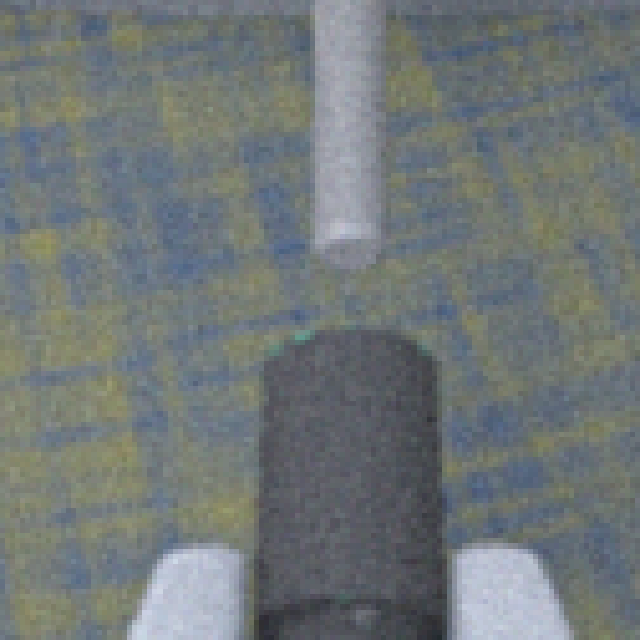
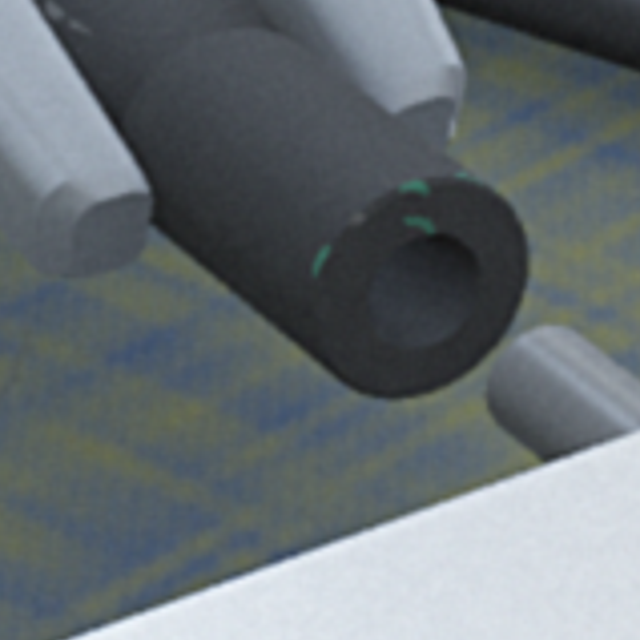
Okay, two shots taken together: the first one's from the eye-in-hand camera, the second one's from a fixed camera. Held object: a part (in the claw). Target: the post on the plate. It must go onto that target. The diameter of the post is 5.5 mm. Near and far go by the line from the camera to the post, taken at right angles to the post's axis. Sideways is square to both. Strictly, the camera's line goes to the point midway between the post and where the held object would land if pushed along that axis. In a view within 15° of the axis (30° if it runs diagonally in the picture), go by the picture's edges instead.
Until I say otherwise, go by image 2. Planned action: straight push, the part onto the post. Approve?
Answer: Yes. It's lined up and straight, so slide it straight on.
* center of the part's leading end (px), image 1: (350, 367)
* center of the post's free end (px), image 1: (350, 253)
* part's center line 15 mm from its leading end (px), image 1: (350, 563)
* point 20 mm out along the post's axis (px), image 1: (350, 498)
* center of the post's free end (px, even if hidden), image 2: (531, 374)
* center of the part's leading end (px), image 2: (424, 291)
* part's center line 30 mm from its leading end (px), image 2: (133, 62)
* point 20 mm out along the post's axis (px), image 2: (319, 208)
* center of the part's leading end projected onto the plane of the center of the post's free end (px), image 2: (531, 374)
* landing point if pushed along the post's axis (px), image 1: (350, 253)
